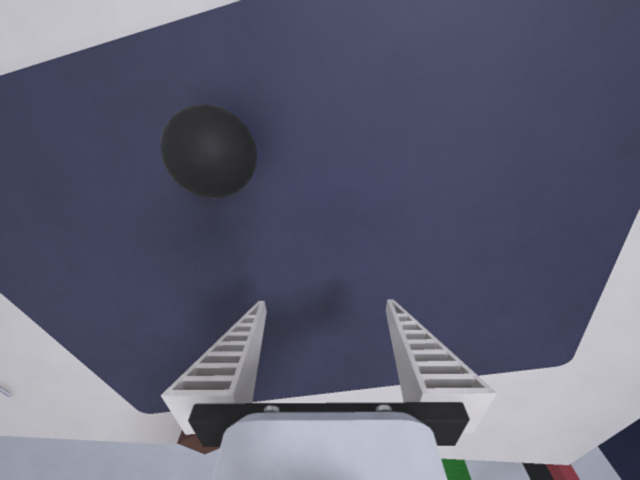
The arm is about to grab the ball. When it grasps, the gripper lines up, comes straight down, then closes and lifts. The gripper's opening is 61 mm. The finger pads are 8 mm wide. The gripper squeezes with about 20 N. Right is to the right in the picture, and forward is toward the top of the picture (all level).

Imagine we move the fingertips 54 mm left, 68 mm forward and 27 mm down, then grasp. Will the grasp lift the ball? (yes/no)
yes

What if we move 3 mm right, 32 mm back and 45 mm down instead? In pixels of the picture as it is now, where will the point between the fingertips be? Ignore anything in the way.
(328, 290)

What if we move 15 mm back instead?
(326, 325)

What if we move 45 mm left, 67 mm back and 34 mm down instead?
(263, 335)
